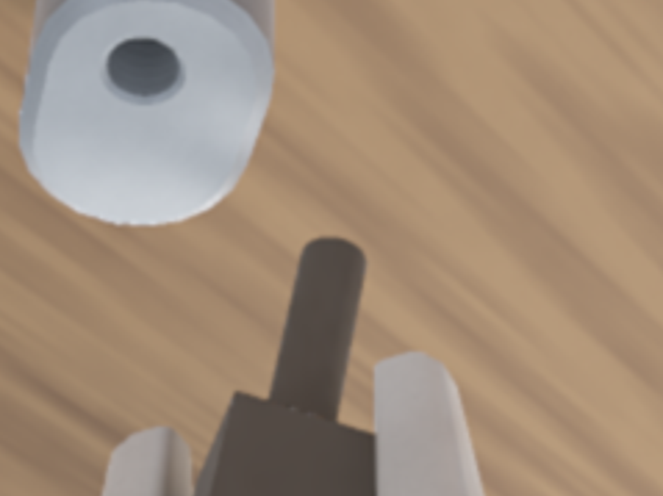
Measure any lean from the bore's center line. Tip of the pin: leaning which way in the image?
Right
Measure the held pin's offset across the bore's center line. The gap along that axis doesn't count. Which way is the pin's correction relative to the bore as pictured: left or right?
Left
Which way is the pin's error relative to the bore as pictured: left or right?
Right
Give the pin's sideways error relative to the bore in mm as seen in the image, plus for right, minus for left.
+17.3 mm
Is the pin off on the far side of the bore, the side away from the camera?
Yes
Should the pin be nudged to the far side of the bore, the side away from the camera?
No
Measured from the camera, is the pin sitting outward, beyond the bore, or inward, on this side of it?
Outward
